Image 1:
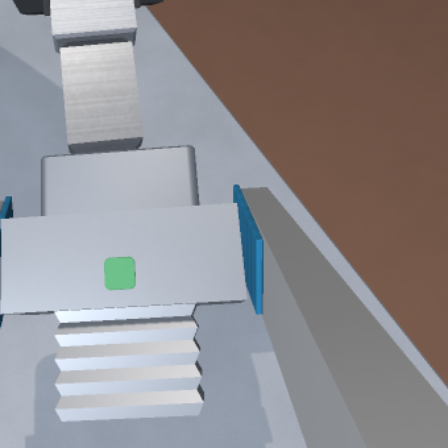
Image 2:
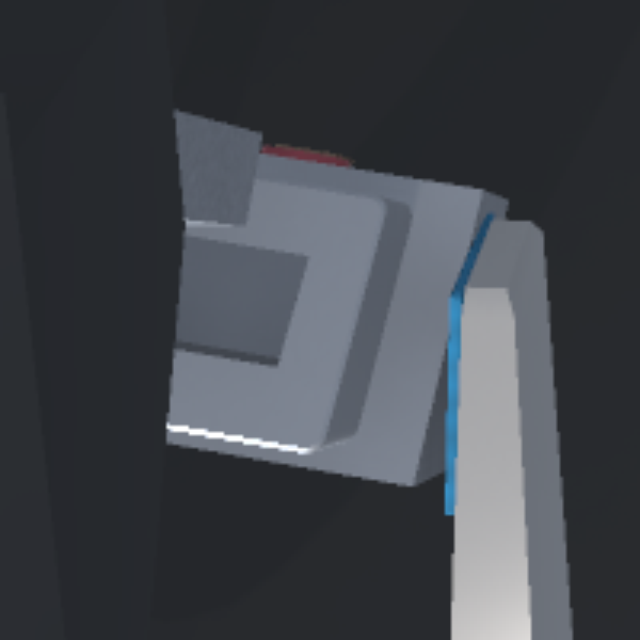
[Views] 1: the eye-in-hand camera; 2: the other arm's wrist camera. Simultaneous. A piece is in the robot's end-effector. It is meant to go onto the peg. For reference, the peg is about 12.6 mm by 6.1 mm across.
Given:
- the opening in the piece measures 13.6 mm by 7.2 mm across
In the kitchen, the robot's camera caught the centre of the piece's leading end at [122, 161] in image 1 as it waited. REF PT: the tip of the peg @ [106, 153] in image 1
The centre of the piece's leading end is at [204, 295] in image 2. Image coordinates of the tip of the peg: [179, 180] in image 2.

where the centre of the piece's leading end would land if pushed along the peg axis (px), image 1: [120, 141]
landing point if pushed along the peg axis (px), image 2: [185, 295]
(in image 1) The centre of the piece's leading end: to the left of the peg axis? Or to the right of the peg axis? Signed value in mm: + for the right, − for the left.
2.5
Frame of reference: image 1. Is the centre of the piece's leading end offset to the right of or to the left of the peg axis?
right
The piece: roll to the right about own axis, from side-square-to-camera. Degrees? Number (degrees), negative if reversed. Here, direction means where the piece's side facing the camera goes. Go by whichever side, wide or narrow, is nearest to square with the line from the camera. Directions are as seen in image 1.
-6
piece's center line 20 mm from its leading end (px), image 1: [128, 295]
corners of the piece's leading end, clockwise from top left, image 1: [39, 155], [194, 144], [196, 167], [61, 176]
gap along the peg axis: 3.2 mm
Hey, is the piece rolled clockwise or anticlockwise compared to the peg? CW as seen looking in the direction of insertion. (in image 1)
anticlockwise
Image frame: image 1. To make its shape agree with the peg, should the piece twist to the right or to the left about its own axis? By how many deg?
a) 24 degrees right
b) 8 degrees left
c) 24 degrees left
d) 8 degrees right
d
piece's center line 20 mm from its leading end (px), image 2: [288, 297]
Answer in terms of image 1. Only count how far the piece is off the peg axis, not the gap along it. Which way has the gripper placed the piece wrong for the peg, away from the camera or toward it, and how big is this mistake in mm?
Toward the camera, 7.3 mm.
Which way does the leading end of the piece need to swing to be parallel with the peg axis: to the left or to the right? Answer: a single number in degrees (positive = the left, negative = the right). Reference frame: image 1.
3
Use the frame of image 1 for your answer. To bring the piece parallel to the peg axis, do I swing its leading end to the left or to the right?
left
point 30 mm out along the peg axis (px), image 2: [320, 204]
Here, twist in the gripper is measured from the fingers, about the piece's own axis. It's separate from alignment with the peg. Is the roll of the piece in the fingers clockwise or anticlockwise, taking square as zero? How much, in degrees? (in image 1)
6 degrees anticlockwise
